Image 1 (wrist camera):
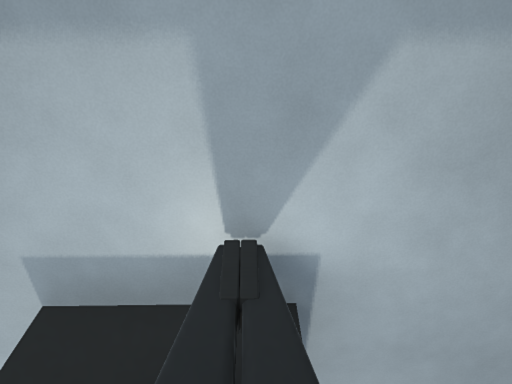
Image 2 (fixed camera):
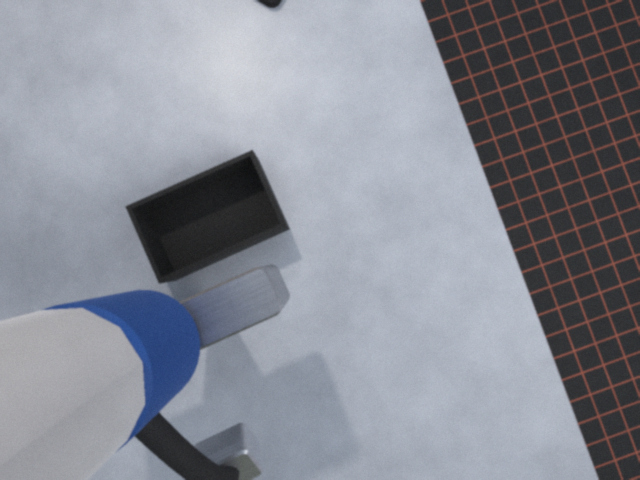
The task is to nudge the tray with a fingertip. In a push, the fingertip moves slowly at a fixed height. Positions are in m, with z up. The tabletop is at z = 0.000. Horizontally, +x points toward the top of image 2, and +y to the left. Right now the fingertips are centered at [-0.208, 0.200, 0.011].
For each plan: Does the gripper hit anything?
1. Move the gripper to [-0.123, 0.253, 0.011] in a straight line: Yes
